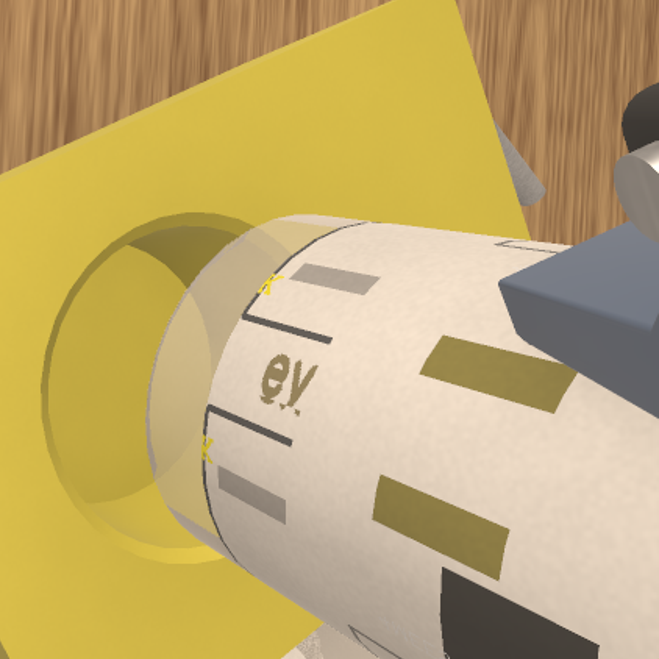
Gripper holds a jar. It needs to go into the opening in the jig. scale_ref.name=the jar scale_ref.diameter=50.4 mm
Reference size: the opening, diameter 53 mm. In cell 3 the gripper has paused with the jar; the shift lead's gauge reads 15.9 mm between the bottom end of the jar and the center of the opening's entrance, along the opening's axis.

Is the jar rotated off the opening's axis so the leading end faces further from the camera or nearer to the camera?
Nearer

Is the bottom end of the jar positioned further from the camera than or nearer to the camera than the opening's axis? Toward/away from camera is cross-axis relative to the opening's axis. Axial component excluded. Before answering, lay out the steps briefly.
Leading end at (279, 385), opening at (203, 388)
Gap along the axis ≈ 15.9 mm
Pushed straight in, it lands at (217, 377)
Its miss has a component of 12.7 px further from the camera
Scale that way ≈ 5.15 px/mm
Offset = 12.7 / 5.15 = 2.5 mm
So: Further

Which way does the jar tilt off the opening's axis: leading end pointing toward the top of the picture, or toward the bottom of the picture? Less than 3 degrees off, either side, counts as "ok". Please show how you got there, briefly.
Leading end at (279, 385)
50 mm back along its center line: (633, 514)
If it were straight, that would be at (611, 429)
The difference has a component of 82.4 px toward the bottom of the picture
At about 10.39 px/mm, that's 82.4 / 10.39 = 7.9 mm
Its tail end leans asin(7.9 / 50) = 9° that way, so its leading end points toward the top of the picture
So: Up

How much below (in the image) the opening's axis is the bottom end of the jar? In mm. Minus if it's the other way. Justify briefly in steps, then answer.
Leading end at (279, 385), opening at (203, 388)
Gap along the axis ≈ 15.9 mm
Pushed straight in, it lands at (217, 377)
Its miss has a component of 13.3 px toward the top of the picture
Scale that way ≈ 6.15 px/mm
Offset = 13.3 / 6.15 = 2.2 mm
So: -2.2

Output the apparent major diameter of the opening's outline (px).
327

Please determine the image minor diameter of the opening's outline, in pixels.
275

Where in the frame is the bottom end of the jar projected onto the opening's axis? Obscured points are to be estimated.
(263, 398)
